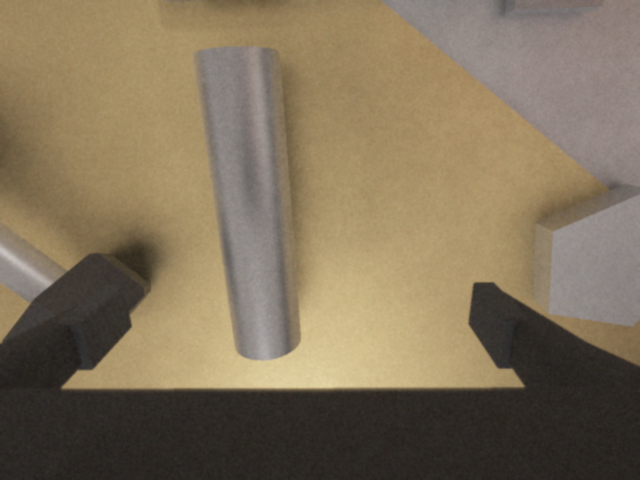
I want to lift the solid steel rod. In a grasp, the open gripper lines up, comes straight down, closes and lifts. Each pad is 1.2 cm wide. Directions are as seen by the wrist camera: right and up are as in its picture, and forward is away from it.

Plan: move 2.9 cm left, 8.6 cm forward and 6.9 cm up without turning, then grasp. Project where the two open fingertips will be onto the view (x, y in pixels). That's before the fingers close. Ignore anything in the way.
(157, 149) and (348, 145)

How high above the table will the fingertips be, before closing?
1.4 cm

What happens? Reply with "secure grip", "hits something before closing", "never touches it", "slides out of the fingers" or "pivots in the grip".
pivots in the grip
